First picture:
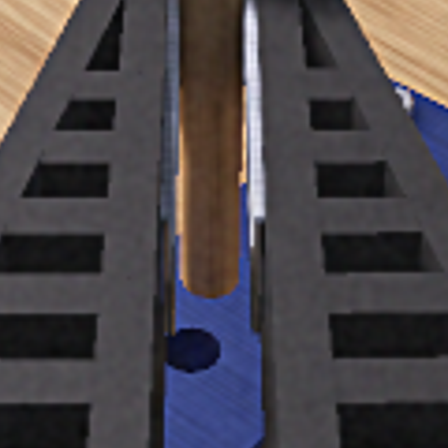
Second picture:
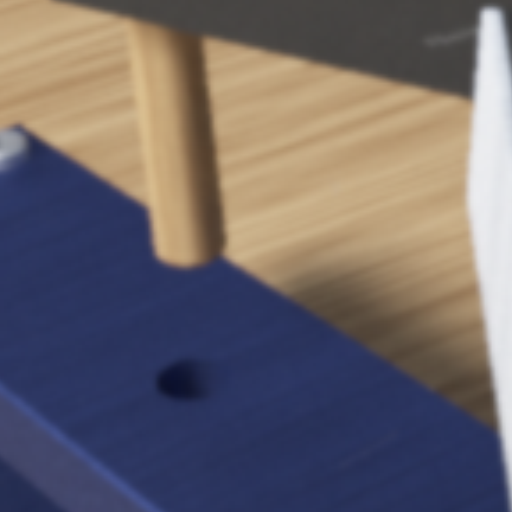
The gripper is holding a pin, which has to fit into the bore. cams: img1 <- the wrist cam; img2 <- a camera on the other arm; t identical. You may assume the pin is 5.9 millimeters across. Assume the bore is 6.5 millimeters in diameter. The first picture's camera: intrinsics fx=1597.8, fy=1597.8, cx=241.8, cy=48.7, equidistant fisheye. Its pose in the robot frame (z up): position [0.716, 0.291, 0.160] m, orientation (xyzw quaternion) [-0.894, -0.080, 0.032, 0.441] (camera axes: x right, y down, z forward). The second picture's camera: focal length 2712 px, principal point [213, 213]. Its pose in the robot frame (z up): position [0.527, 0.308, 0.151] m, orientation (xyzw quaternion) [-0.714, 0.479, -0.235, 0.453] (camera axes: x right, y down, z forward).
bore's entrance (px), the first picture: [190, 349]
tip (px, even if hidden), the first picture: [210, 282]
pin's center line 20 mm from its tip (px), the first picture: [211, 133]
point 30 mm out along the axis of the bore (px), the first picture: [187, 138]
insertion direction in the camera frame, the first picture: [-0.01, 0.79, 0.61]
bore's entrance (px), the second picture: [194, 379]
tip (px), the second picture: [192, 253]
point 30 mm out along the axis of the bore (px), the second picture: [155, 54]
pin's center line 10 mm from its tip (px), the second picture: [179, 145]
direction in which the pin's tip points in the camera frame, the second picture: [0.11, 0.87, 0.47]
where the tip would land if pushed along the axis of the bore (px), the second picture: [206, 365]
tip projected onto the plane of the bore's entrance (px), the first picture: [210, 352]

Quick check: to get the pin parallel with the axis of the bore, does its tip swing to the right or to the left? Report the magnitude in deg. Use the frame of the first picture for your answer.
right, 0.2°
